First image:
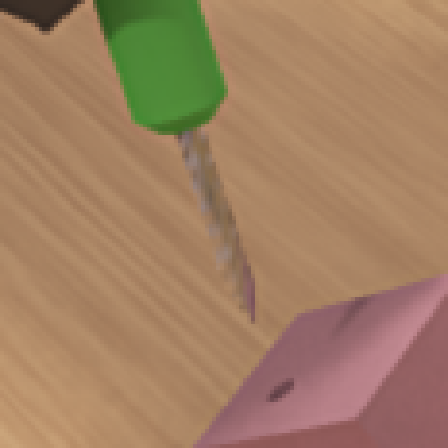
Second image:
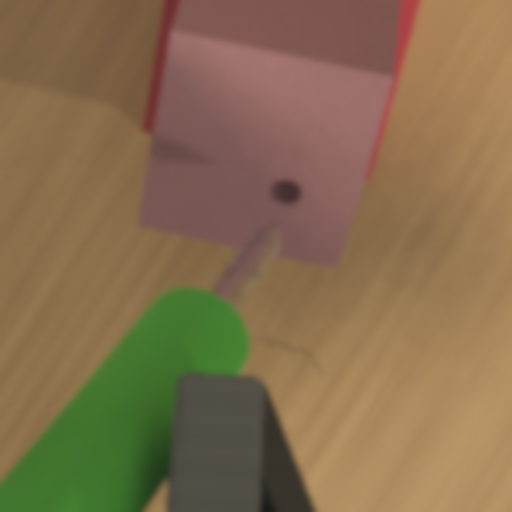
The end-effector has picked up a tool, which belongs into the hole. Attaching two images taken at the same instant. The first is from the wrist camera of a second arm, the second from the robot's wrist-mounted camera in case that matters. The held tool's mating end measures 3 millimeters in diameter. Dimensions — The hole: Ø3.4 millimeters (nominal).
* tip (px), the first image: [253, 322]
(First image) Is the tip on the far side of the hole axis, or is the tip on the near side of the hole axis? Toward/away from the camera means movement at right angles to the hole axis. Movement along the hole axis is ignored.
near side
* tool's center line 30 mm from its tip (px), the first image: [161, 47]
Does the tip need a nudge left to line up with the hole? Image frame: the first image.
yes
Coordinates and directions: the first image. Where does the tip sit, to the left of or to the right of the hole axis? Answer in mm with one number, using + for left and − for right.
-2.2
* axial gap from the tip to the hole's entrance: 8.6 mm
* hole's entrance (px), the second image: [286, 192]
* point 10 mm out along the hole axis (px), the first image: [224, 319]
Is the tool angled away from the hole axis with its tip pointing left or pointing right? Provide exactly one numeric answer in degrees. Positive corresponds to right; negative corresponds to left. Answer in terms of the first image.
-19
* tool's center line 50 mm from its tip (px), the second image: [71, 500]
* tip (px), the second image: [279, 223]
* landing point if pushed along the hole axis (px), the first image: [302, 384]
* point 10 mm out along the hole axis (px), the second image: [274, 256]
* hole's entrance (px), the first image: [281, 390]
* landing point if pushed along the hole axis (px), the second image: [289, 168]
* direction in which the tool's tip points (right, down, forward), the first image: [0.28, 0.90, 0.34]
